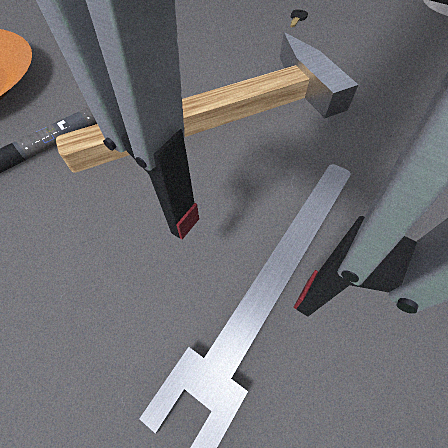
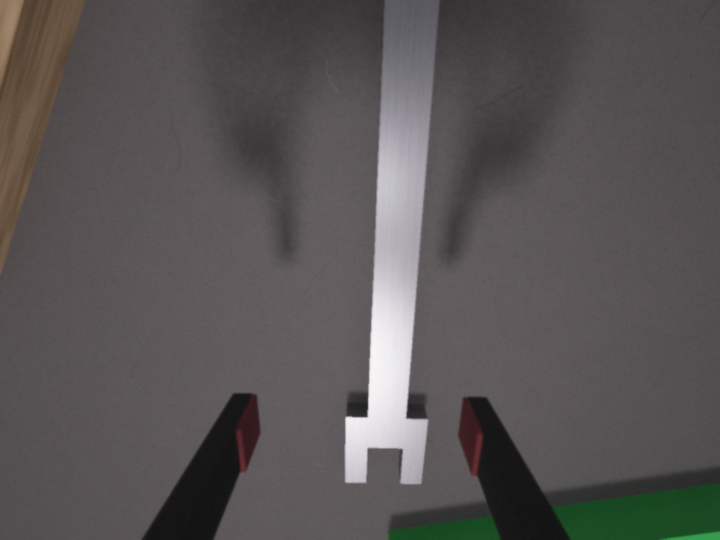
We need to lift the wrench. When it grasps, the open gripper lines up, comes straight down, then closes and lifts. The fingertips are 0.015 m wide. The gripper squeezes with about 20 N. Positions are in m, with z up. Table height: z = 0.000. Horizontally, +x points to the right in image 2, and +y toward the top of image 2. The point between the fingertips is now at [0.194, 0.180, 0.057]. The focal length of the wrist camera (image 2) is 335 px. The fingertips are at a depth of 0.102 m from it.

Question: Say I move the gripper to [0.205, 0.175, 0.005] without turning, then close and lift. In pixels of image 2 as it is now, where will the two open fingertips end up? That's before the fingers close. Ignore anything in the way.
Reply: [318, 339] and [452, 341]

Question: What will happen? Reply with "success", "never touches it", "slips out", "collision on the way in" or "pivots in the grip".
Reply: success

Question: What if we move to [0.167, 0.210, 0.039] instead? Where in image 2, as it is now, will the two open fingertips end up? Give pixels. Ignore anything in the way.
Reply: [185, 297] and [371, 300]

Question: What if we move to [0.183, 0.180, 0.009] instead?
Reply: [267, 334] and [405, 336]

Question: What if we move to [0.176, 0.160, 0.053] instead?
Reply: [215, 453] and [398, 456]
